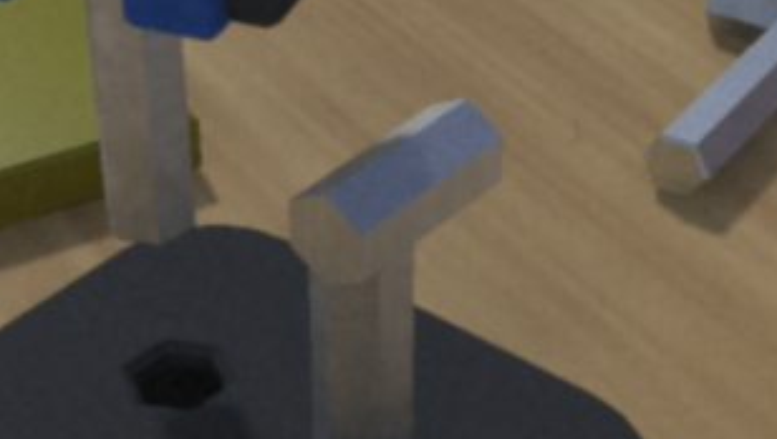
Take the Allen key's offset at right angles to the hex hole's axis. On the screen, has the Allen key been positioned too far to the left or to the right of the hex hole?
It has been positioned too far to the left.
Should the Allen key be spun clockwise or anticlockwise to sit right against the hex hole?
anticlockwise
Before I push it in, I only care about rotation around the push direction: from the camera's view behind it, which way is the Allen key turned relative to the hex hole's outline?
Clockwise
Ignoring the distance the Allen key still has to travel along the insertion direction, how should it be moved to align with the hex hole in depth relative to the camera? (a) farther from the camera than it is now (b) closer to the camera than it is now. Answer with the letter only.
b
